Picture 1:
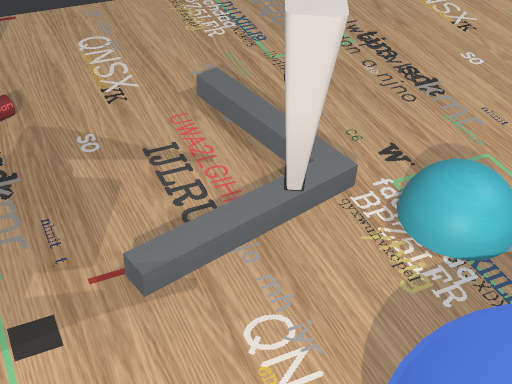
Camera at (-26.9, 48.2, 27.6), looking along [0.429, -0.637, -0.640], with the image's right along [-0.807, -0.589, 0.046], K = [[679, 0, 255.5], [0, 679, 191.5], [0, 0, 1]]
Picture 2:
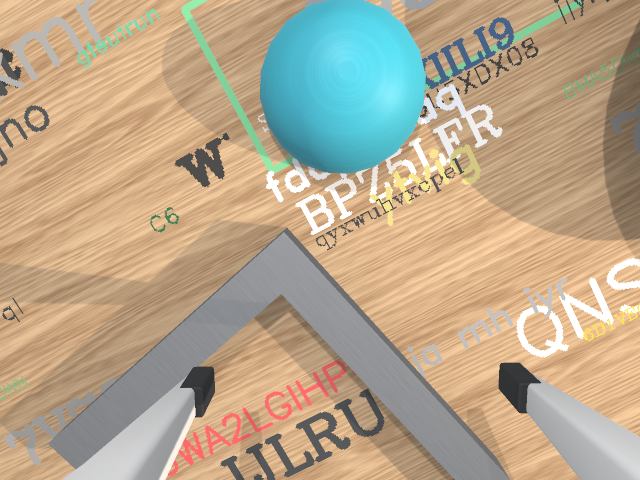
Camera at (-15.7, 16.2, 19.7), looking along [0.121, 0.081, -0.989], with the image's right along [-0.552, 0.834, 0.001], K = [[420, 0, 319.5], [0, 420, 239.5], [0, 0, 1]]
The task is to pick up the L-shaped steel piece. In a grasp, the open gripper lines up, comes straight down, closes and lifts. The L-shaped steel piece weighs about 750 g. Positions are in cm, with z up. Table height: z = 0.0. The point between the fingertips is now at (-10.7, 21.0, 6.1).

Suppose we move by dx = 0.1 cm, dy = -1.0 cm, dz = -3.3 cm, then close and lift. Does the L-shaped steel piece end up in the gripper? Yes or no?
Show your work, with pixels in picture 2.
Open fingertips: (212, 330) and (444, 327)
Their height above the table: 2.8 cm
Way in: clear.
Between the pads: nothing. They close 1.1 cm short of it.
Answer: No
